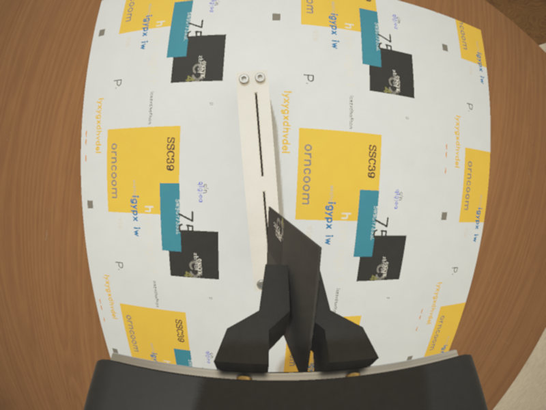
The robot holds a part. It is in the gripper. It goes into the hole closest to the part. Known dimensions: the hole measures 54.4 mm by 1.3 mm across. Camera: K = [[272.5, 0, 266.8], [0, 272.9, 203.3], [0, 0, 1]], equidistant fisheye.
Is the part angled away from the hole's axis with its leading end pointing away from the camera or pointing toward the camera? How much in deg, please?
away, 1 degree
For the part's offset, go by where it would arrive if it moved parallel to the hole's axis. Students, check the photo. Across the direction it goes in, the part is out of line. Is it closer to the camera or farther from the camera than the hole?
Farther
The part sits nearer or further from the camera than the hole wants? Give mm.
Further, 7.0 mm.
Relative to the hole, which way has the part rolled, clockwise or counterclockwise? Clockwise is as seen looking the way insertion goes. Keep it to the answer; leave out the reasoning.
clockwise
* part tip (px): (267, 250)
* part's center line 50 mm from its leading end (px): (286, 283)
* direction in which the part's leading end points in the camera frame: [-0.17, -0.13, 0.98]
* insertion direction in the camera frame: [-0.01, -0.15, 0.99]
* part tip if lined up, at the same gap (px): (267, 239)
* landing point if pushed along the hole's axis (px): (267, 243)
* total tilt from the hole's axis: 9 degrees
